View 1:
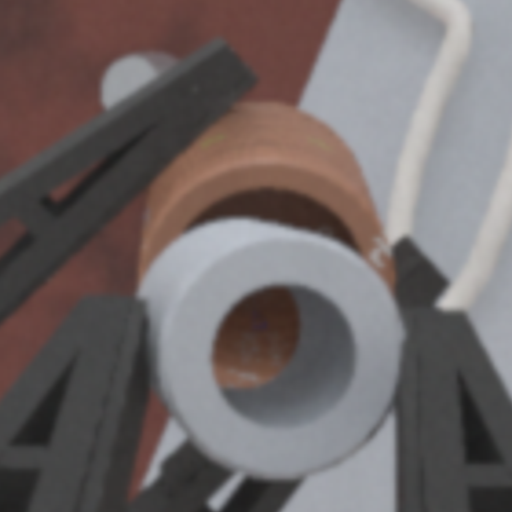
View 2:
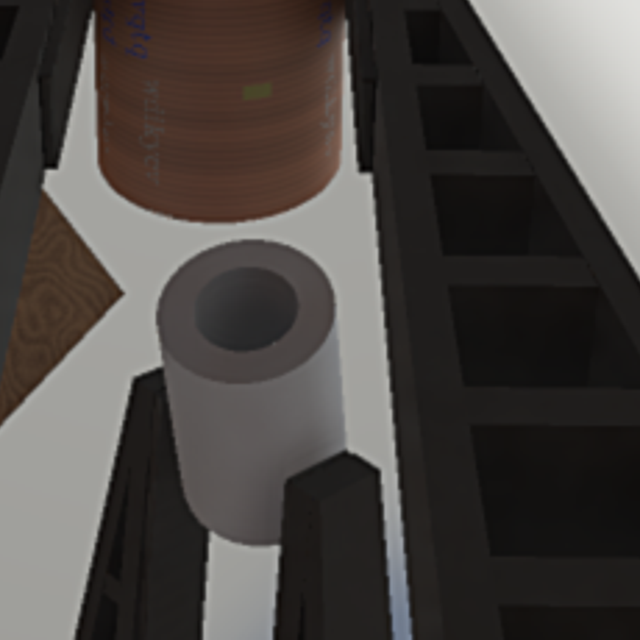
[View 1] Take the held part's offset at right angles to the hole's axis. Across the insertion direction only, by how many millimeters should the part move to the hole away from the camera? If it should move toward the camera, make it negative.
+1 mm
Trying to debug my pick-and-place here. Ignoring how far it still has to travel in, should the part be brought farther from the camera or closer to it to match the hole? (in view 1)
Farther
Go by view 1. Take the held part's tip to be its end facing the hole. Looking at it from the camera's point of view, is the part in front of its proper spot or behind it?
front
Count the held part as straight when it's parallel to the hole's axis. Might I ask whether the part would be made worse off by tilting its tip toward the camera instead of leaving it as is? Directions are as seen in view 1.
No
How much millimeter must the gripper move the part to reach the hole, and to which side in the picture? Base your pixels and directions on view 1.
2 mm to the right
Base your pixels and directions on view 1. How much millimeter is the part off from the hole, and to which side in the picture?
2 mm to the left
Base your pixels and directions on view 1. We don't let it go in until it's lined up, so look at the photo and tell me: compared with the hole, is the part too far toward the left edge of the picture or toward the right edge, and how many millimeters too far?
Toward the left edge, 2 mm
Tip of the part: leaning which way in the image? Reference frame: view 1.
Left
